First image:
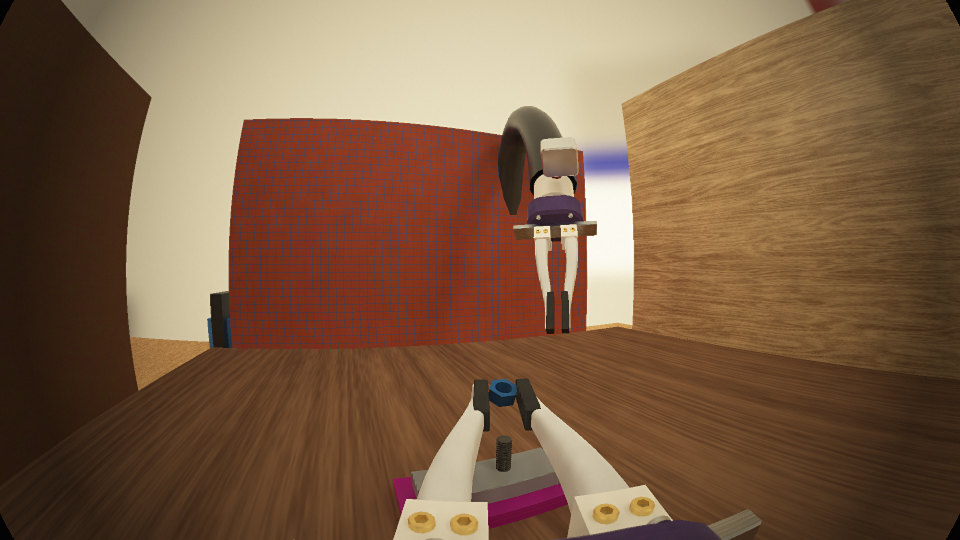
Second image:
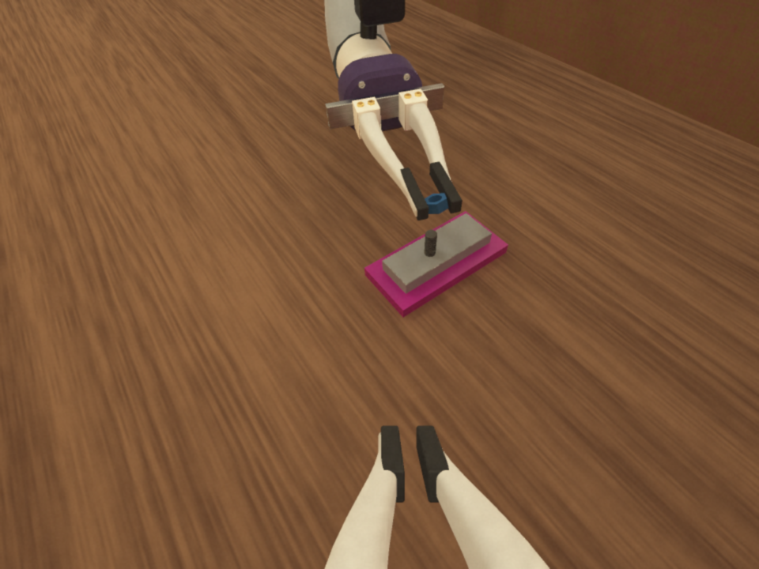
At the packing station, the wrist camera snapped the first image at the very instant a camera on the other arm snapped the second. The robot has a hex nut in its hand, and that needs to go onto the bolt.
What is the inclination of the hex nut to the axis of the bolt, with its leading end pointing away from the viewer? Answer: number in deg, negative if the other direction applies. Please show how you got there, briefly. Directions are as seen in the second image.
Leading end at [437, 208]
10 mm back along its center line: [433, 193]
If it were straight, that would be at [438, 195]
The difference has a component of 2.5 px away from the viewer
At about 1.13 px/mm, that's 2.5 / 1.13 = 2.2 mm
Its top leans asin(2.2 / 10) = 13° that way, so its leading end points toward the viewer
So: -13
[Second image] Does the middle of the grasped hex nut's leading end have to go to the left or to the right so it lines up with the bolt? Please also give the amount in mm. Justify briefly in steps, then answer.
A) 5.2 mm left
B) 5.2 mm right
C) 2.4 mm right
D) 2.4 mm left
Leading end at [437, 208], bolt at [431, 233]
Gap along the axis ≈ 22.2 mm
Pushed straight on, it lands at [434, 234]
Its miss has a component of 3.7 px to the right
Scale that way ≈ 1.56 px/mm
Offset = 3.7 / 1.56 = 2.4 mm
So: D
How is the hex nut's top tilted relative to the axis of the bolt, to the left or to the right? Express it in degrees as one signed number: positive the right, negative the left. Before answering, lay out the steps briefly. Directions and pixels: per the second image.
Leading end at [437, 208]
10 mm back along its center line: [433, 193]
If it were straight, that would be at [438, 195]
The difference has a component of 4.6 px to the left
At about 1.72 px/mm, that's 4.6 / 1.72 = 2.7 mm
Its top leans asin(2.7 / 10) = 16° that way, so its leading end points to the right
So: -16
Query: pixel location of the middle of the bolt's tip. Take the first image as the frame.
[504, 438]
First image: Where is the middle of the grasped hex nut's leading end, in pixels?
[501, 398]
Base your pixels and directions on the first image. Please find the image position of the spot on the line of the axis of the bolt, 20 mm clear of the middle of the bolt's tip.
[505, 403]
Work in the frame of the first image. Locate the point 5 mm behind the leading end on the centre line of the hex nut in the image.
[503, 390]
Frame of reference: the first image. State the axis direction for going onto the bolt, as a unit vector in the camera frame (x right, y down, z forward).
[0.00, 1.00, 0.00]
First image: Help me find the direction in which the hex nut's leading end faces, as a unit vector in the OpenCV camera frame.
[-0.16, 0.94, 0.31]
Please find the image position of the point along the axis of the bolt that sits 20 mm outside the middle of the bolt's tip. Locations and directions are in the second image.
[433, 210]
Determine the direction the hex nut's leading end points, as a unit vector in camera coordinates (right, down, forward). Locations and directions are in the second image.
[0.27, 0.77, 0.57]
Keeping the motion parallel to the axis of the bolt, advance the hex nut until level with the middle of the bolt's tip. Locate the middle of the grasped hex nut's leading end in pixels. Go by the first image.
[500, 437]
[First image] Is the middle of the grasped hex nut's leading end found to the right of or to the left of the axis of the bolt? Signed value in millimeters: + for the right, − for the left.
-2.0
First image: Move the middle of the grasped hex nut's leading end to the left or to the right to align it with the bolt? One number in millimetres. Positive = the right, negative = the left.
2.0
